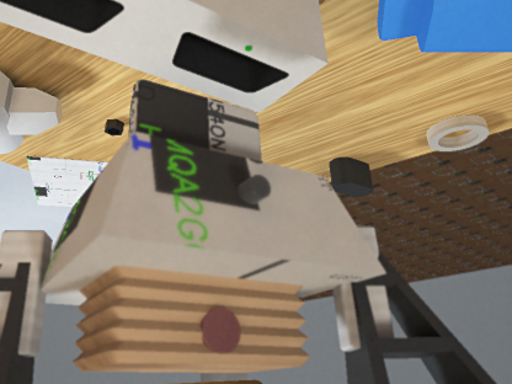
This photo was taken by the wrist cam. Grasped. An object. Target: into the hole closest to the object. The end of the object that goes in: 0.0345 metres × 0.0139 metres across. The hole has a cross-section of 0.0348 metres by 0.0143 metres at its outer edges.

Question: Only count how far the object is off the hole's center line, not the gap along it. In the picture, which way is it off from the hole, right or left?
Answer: left
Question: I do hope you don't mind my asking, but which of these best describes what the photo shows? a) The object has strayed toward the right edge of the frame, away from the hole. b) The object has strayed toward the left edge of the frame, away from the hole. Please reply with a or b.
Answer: b
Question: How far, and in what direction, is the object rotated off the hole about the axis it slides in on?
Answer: 4 degrees counterclockwise
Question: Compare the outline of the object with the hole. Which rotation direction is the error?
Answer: Counterclockwise
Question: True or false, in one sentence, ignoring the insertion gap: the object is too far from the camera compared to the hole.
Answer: False, it is not too far from the camera.
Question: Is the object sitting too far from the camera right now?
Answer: No
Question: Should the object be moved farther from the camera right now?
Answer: Yes
